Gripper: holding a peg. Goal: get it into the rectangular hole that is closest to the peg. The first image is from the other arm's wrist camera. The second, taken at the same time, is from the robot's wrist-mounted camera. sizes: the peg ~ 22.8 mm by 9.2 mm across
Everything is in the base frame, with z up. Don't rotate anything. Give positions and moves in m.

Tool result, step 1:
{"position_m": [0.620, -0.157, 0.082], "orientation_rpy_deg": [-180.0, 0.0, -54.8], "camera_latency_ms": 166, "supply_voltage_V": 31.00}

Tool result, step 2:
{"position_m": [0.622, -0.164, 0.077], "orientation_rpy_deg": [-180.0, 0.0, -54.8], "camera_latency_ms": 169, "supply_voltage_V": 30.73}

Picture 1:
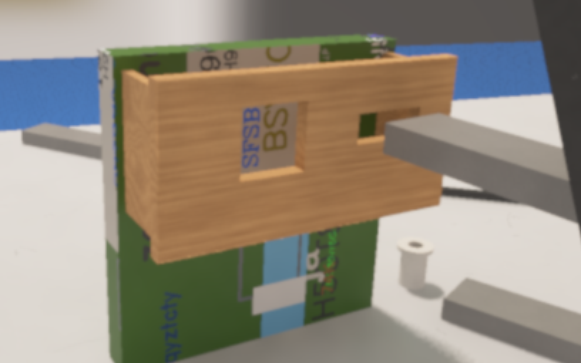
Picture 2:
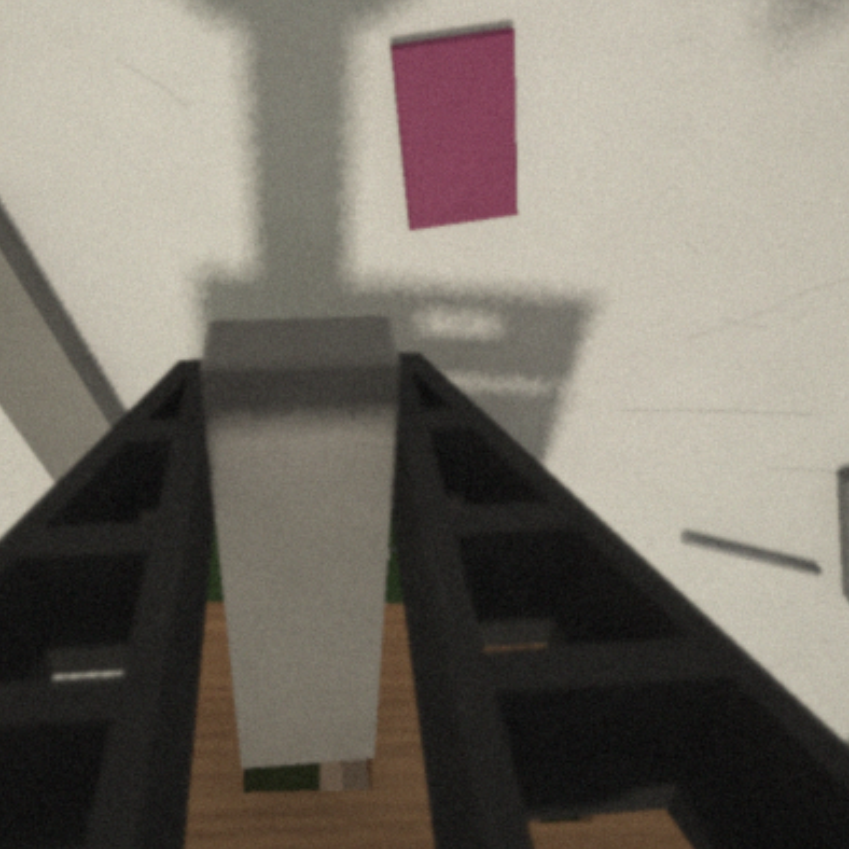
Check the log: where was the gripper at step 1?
[0.620, -0.157, 0.082]
